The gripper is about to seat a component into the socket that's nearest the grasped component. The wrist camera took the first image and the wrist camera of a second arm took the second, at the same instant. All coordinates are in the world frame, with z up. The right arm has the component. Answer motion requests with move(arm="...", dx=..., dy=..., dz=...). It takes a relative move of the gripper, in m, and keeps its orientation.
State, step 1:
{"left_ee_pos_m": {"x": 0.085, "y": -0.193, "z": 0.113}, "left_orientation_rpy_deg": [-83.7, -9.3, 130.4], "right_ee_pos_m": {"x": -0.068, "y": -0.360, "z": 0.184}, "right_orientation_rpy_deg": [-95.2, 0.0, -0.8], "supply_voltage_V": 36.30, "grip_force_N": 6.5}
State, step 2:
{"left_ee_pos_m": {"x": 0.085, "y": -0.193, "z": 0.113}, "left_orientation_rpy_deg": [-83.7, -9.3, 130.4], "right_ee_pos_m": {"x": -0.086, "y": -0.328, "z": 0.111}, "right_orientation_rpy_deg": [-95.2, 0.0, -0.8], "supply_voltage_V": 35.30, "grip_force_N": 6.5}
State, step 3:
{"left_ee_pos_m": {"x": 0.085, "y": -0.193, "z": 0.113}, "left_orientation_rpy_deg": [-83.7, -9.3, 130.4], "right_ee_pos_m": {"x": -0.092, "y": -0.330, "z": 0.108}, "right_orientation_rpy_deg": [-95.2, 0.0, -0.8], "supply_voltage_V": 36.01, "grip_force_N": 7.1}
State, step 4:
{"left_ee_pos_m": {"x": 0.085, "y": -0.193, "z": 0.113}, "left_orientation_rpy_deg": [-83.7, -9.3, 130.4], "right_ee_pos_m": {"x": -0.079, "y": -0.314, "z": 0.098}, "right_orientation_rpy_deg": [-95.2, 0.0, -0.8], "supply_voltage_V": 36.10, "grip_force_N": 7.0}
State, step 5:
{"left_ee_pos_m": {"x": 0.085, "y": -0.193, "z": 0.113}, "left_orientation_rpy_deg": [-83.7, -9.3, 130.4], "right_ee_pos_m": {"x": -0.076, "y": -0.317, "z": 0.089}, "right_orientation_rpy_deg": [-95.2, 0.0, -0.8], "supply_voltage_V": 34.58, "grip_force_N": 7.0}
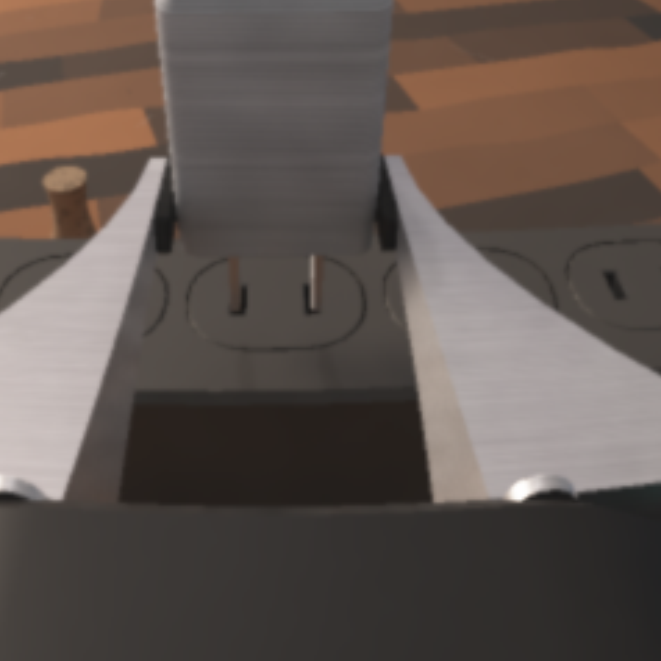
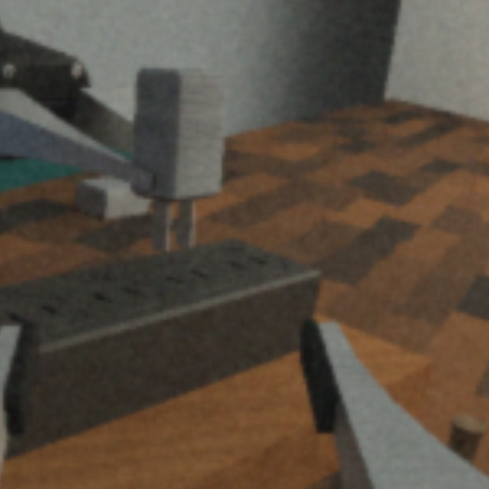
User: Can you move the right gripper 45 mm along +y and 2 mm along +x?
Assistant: move(arm="right", dx=0.002, dy=0.045, dz=0.000)
